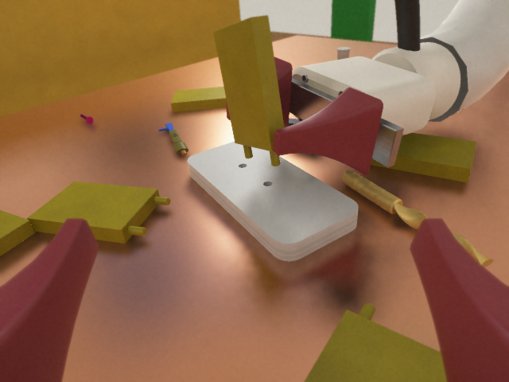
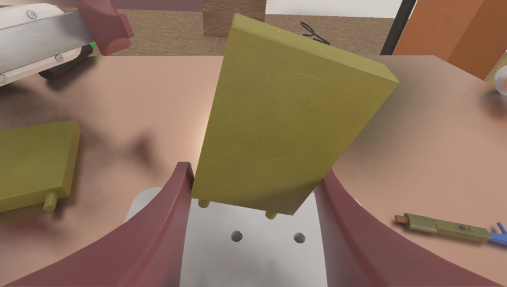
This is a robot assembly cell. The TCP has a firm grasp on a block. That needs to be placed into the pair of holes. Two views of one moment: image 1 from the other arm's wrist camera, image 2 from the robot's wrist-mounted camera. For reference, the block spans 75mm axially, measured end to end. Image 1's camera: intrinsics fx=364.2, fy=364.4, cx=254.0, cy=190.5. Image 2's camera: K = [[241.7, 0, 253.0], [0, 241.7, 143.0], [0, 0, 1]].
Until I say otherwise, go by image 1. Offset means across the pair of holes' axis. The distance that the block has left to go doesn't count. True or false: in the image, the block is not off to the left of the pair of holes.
True
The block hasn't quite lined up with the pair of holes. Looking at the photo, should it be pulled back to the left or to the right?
It should be pulled back to the left.
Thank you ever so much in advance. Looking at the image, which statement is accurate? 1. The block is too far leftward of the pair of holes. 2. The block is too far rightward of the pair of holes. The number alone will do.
2
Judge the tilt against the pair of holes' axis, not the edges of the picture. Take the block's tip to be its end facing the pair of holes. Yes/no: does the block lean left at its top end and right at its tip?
yes
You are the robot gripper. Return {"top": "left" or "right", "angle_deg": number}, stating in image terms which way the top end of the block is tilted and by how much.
{"top": "left", "angle_deg": 5}
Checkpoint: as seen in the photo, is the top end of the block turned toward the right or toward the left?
left
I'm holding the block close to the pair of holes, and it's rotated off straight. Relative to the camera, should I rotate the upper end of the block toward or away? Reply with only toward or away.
toward
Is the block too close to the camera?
Yes.
